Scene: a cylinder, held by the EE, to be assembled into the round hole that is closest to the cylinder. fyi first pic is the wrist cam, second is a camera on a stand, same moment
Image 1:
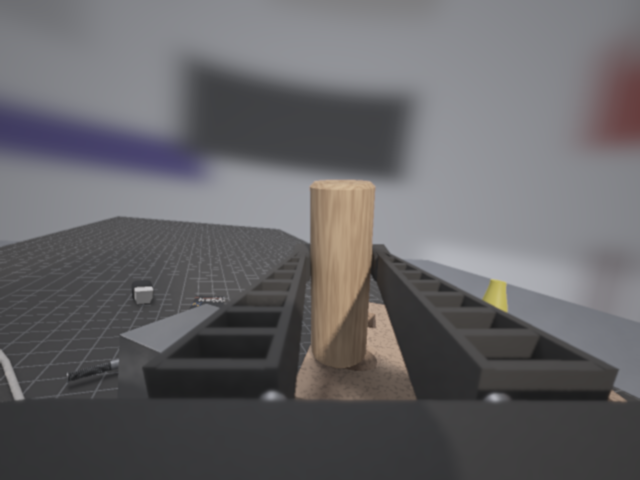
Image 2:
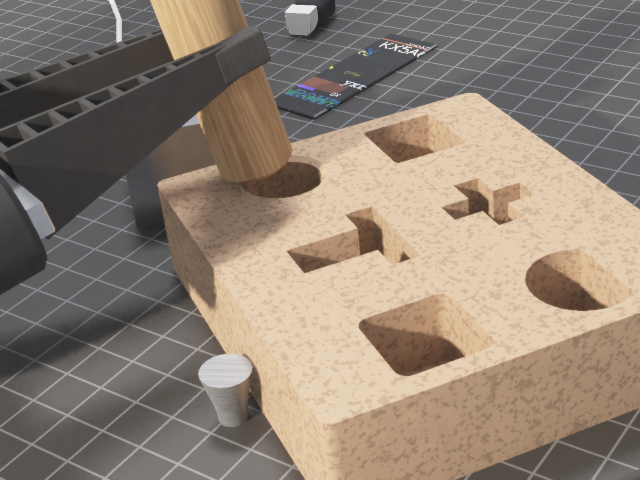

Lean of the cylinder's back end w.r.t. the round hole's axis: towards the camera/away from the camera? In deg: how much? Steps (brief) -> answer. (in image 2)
If it were straight, the cylinder would be seen about 62° from end-on
It's seen about 64° from end-on
Its back end leans 64 - 62 = 2° away from the camera, so its tip points towards the camera
Answer: Away, 2°
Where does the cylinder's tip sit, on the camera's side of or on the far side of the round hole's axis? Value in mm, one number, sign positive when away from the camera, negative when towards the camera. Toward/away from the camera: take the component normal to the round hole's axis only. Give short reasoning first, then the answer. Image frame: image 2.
Image 2: tip at (257, 164), round hole at (283, 176)
Image 1: tip at (338, 351), round hole at (351, 353)
Let g be the gap along the axis, d the offset away from image 2's camera, and s the offset to the right in image 2
s ≈ -9.7 mm
In image 2 it looks 5.7 mm out along the axis: 0.88 g + 0.48 d + 0.01 s = 5.7
In image 1 it looks -7.1 mm across the axis (right is positive): -0.96 d + 0.29 s = -7.1
Solving: g = 4.2 mm, d = 4.5 mm
Answer: 4.5
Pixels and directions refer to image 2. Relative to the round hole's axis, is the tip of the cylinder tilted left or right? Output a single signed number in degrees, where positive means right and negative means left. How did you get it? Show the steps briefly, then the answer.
Tip at (257, 164)
50 mm back along its center line: (215, 53)
If it were straight, that would be at (241, 49)
The difference has a component of 26.6 px left
At about 2.65 px/mm, that's 26.6 / 2.65 = 10.0 mm
Its back end leans asin(10.0 / 50) = 12° that way, so its tip points right
Answer: 12
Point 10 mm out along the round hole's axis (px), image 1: (353, 337)
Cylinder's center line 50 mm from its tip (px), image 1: (340, 267)
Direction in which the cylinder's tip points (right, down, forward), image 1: [0.00, 0.96, 0.28]
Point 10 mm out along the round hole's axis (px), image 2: (280, 153)
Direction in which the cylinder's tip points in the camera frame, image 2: [0.30, 0.81, 0.51]
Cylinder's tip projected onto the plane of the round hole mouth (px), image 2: (258, 173)
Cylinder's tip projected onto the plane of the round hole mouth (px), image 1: (337, 357)
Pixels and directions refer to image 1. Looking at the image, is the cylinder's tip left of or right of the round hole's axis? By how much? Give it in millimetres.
Left, 7.3 mm
